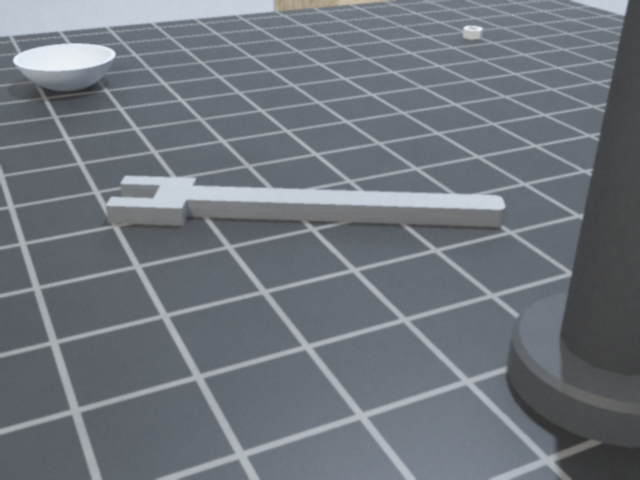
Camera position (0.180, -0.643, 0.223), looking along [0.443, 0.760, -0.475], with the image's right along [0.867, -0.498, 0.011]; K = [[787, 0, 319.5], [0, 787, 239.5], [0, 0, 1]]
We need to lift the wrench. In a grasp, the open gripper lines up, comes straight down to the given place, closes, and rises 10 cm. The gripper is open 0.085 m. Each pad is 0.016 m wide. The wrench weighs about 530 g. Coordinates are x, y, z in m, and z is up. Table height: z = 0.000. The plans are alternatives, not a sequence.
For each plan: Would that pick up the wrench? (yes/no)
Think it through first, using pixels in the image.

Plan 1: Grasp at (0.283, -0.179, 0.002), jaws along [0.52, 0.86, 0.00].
Open fingertips: (75, 236) and (111, 178)
Their height above the table: 0.002 m
Way in: clear.
Between the pads: nothing. They close 0.005 m to the side of it.
Answer: no

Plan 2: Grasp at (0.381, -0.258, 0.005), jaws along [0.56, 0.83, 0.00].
Open fingertips: (279, 250) and (294, 188)
Their height above the table: 0.005 m
Way in: clear.
The fingers overlap it by 0.007 m from their tips.
Width at the pads: 0.020 m
Once gripped, the pads press on it head-on.
Weight: about 530 g
Center of mass: (290, 204), 0.001 m horizontally from the middle of where it's gripped
The pads can hold that.
Answer: yes

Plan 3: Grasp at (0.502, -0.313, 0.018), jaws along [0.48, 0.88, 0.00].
Open fingertips: (486, 165) and (518, 223)
Their height above the table: 0.018 m
Way in: clear.
Between the pads: nothing. They close 0.006 m short of it.
Answer: no

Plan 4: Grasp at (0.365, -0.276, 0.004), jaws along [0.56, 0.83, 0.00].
Open fingertips: (269, 272) and (287, 204)
Their height above the table: 0.004 m
Way in: a finger hits the wrench at (300, 192).
Answer: no
